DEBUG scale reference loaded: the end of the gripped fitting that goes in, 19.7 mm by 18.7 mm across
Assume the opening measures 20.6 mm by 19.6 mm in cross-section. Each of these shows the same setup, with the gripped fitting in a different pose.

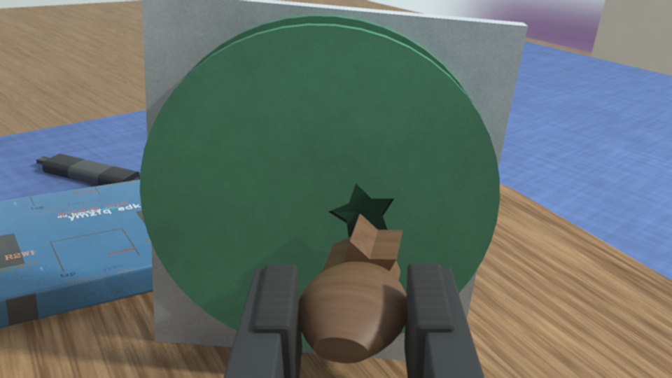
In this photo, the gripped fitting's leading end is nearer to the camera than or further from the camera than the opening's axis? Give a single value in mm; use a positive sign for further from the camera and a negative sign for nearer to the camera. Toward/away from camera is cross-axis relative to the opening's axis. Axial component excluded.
-1

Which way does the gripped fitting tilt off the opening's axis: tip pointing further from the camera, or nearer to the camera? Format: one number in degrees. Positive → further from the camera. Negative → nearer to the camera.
2.9

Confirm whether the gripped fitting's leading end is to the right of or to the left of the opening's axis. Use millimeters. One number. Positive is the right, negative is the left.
2

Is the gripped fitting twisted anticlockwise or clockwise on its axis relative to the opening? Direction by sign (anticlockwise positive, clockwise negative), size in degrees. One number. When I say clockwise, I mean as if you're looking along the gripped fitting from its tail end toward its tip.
4.6
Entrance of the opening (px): [363, 214]
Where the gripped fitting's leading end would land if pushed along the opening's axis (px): [368, 209]

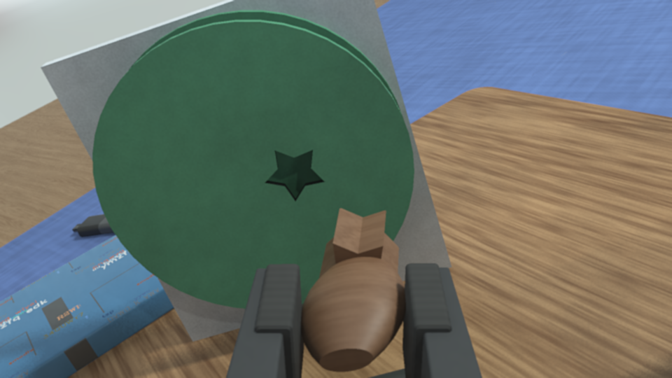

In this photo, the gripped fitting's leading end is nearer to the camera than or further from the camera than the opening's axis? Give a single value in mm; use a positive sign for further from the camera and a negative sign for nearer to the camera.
-5

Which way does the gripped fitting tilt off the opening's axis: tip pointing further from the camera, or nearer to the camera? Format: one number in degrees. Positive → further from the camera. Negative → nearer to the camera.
-2.6

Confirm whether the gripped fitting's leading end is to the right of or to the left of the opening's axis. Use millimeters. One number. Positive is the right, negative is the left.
19

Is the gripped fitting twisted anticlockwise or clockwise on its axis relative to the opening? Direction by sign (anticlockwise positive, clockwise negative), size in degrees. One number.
0.6
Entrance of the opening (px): [294, 173]
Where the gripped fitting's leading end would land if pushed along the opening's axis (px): [351, 158]

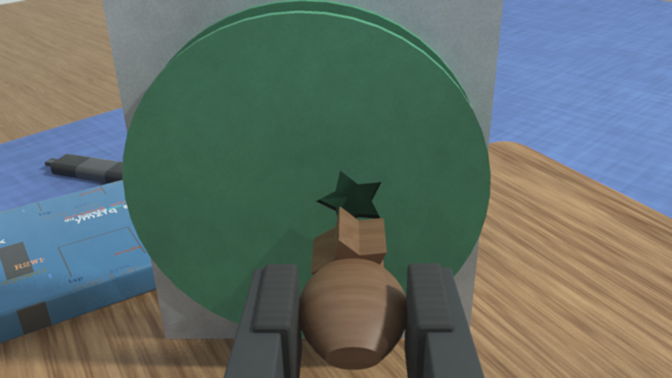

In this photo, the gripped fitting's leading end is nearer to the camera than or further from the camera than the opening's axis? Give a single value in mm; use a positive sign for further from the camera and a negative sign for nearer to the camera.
0

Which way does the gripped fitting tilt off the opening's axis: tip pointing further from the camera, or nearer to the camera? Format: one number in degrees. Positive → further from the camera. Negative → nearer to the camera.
0.0

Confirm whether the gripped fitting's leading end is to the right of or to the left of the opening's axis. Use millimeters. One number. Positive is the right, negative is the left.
0

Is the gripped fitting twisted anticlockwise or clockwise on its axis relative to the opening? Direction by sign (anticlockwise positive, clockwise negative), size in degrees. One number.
0.0
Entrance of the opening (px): [351, 201]
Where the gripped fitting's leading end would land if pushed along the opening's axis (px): [351, 201]

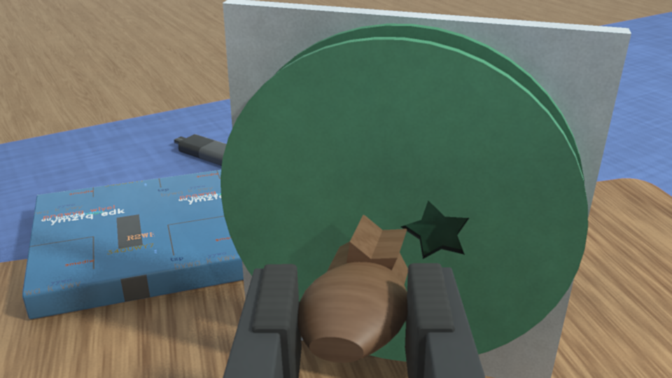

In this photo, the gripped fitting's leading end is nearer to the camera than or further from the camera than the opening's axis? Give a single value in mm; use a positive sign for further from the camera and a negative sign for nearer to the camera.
-1

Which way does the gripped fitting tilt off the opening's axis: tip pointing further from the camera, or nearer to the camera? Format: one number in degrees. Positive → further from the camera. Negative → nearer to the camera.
6.1

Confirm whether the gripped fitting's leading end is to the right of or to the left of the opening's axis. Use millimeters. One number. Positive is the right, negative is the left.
-15

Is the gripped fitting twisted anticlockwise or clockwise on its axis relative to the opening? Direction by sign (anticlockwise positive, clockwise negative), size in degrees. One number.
6.3
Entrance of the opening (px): [436, 232]
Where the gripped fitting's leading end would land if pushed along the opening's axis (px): [389, 215]

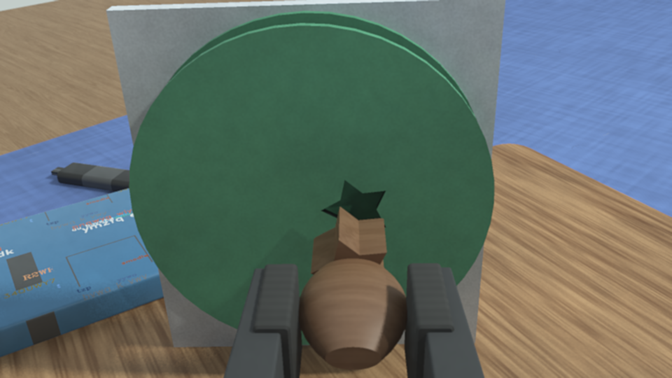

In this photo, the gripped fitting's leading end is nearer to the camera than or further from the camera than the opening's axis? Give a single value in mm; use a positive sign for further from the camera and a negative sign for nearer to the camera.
-3

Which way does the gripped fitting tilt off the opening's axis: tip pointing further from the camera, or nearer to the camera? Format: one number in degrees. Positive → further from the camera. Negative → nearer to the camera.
0.0

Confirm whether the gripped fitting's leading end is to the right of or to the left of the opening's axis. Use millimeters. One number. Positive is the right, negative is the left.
-1

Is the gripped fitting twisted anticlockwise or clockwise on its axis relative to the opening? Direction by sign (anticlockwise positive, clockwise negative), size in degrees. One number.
-0.9
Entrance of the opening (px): [356, 209]
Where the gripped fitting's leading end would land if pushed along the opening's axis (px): [351, 201]

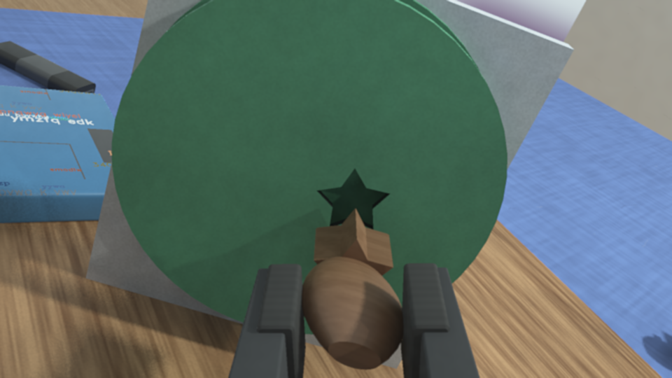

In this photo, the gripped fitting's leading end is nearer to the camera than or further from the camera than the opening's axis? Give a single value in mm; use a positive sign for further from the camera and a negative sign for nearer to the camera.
6

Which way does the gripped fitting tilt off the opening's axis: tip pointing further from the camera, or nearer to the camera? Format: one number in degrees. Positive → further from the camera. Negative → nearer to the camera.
2.3

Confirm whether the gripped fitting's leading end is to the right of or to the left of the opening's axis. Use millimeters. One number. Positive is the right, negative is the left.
-1

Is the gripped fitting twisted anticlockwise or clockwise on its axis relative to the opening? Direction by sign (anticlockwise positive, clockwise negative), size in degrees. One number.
-3.5
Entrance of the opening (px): [352, 202]
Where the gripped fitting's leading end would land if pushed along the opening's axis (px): [351, 221]

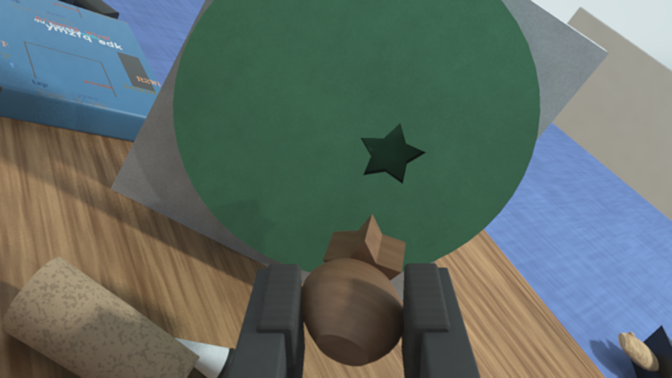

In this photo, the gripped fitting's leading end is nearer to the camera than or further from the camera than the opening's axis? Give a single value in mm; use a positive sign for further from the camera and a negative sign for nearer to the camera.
12

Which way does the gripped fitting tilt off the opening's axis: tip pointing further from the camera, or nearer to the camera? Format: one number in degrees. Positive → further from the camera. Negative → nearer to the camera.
6.6

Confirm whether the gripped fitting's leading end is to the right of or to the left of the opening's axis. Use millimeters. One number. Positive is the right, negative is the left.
-9

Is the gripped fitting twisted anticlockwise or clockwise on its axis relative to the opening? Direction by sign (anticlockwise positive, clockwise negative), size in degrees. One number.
8.9
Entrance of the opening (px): [390, 154]
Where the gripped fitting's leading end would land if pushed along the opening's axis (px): [365, 192]

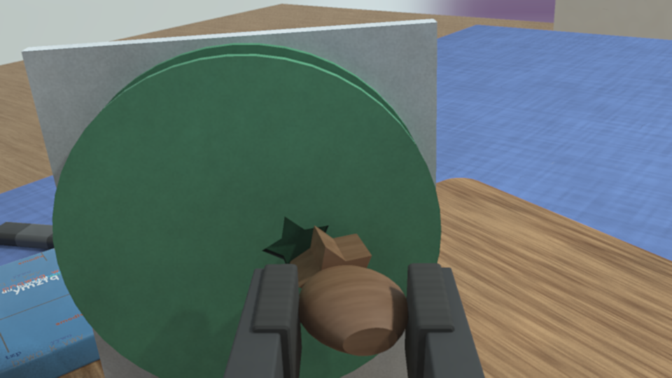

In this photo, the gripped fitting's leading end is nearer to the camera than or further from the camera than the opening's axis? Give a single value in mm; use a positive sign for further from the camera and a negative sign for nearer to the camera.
-1

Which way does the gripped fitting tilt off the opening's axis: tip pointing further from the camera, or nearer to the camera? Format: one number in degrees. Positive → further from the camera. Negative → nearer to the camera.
7.1

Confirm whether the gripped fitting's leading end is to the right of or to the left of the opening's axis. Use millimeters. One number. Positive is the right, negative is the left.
7

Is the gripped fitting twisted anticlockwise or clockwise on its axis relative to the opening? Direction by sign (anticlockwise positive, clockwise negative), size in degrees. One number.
-2.1
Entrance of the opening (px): [299, 247]
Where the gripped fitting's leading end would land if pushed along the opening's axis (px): [325, 243]
